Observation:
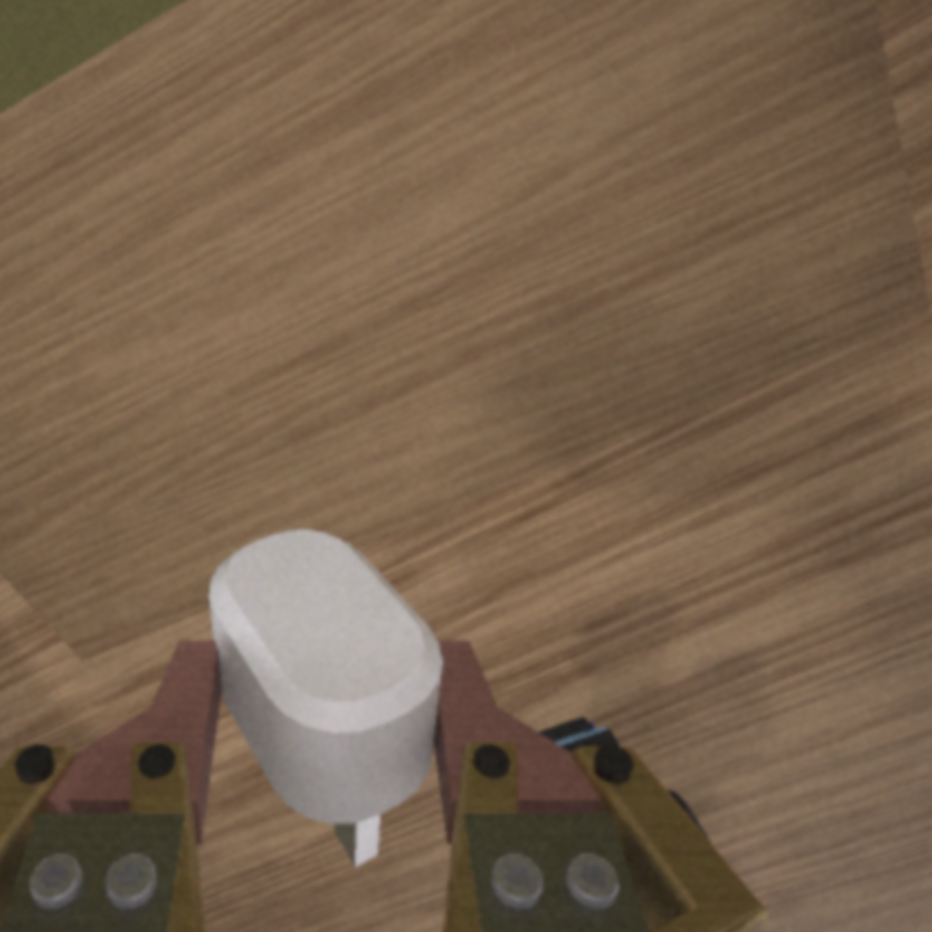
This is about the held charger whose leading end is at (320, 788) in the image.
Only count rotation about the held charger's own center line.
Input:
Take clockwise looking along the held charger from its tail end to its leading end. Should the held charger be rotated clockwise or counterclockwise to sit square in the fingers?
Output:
clockwise
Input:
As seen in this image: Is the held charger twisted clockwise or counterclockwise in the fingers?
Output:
counterclockwise
